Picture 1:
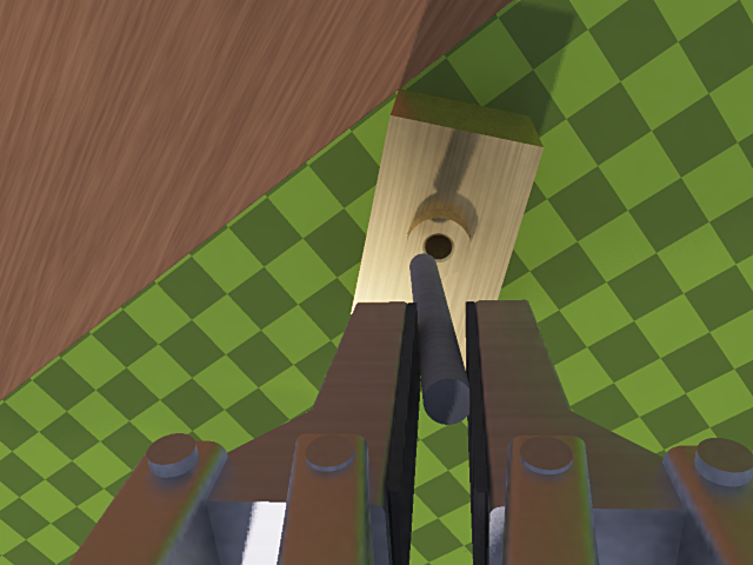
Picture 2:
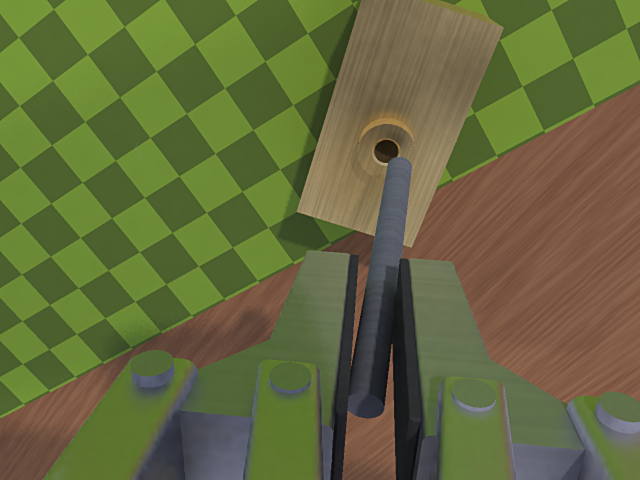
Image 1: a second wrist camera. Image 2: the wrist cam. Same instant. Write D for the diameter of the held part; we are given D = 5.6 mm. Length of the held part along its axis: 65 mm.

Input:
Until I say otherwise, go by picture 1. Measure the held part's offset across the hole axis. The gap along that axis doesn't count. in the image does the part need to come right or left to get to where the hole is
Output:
right

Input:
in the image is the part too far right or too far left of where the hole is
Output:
too far left

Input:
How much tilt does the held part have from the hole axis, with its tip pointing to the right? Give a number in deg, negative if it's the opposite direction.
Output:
-4

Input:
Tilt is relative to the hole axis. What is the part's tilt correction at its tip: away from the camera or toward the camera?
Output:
The tip needs 12° toward the camera.
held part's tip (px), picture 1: x=423, y=266
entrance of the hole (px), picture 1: x=438, y=248
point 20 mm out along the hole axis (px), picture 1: x=437, y=290
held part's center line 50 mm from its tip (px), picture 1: x=439, y=353
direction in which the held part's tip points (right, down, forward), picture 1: [0.02, -0.25, 0.97]
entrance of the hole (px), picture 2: x=386, y=152
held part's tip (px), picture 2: x=399, y=167
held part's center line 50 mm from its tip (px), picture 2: x=376, y=327
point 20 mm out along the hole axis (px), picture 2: x=386, y=181
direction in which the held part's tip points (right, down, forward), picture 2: [0.18, -0.60, 0.78]
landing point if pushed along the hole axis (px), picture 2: x=398, y=154
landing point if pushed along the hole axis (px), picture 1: x=424, y=247
